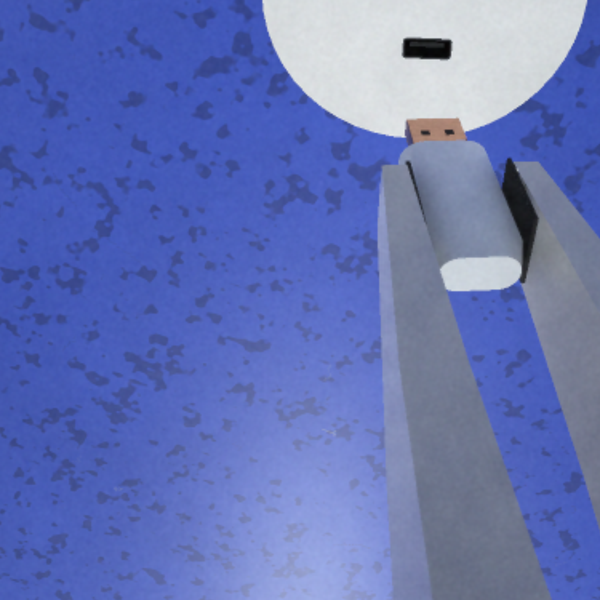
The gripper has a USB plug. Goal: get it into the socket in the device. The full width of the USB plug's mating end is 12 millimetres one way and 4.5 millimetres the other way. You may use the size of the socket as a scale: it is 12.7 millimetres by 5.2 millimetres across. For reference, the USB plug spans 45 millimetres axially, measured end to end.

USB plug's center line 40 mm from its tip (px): [473, 254]
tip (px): [431, 126]
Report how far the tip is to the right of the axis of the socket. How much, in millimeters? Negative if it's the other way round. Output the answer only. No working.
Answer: -2.8
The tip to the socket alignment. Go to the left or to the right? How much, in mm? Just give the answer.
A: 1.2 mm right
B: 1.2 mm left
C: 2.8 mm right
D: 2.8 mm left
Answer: C
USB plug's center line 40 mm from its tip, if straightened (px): [452, 236]
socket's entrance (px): [427, 48]
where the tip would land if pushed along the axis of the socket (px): [416, 48]
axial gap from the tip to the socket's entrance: 44.9 mm
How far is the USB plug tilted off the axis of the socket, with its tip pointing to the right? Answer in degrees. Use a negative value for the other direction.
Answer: -4
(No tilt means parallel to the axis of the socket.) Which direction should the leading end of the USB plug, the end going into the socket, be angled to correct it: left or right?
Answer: right
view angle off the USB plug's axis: 37 degrees
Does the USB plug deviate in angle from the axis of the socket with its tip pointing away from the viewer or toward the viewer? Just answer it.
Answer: toward
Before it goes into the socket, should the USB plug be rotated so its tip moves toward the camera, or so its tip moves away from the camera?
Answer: It should be rotated so its tip moves away from the camera.
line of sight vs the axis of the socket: 23 degrees
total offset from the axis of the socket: 2.8 mm
